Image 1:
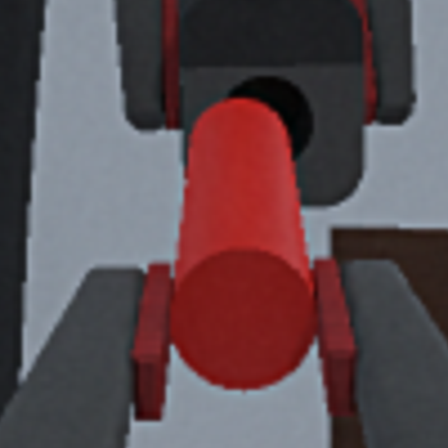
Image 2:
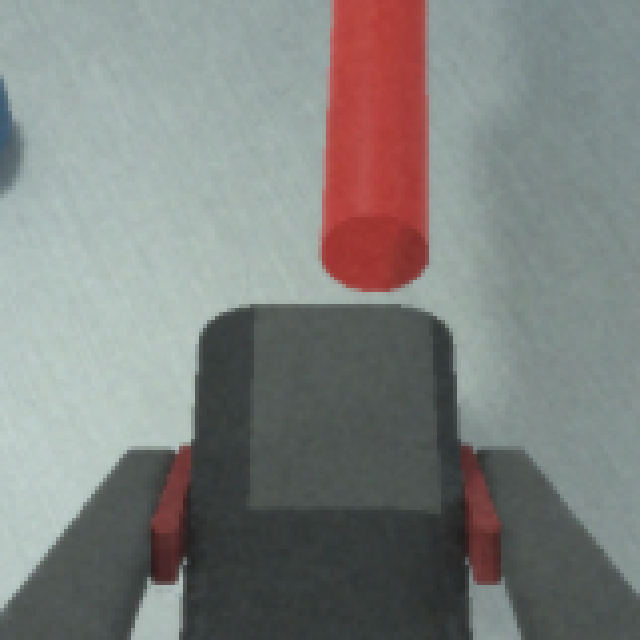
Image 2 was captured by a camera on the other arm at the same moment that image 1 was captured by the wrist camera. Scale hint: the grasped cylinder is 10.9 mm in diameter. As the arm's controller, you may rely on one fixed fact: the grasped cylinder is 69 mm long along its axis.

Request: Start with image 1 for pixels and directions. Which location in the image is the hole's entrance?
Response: (266, 122)
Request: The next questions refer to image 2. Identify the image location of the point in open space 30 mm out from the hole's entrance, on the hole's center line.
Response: (334, 185)
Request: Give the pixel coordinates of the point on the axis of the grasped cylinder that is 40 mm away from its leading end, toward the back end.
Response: (379, 8)
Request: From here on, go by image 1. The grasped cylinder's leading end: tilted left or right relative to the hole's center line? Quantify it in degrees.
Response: right, 2°
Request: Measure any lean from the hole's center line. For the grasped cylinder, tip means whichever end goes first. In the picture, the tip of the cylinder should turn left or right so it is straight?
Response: left
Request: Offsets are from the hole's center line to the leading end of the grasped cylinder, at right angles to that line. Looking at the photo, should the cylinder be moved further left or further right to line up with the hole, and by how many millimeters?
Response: Further right, 3.9 mm
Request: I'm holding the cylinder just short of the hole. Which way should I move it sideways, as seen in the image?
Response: Right.
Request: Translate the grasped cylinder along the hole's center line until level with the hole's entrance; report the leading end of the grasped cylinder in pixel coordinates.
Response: (233, 123)
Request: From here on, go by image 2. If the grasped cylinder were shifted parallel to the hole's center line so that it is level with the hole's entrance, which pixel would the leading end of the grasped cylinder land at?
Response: (378, 414)
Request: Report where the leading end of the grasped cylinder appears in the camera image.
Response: (374, 254)
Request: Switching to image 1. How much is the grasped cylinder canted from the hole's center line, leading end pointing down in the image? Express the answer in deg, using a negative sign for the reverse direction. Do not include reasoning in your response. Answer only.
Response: -2
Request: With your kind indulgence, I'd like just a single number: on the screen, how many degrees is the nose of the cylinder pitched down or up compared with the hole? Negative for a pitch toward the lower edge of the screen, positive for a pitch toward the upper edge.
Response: +2°
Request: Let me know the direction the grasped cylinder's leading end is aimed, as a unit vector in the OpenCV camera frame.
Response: [-0.04, -0.22, 0.97]
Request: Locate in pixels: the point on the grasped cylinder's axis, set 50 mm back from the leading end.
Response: (242, 258)
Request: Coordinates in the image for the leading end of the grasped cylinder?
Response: (239, 148)
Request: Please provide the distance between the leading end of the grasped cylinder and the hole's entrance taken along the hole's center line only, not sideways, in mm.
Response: 20.1 mm
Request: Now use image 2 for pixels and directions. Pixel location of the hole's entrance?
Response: (336, 415)
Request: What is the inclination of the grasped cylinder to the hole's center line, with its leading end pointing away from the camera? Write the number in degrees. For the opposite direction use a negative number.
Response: -2
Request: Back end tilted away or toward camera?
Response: away
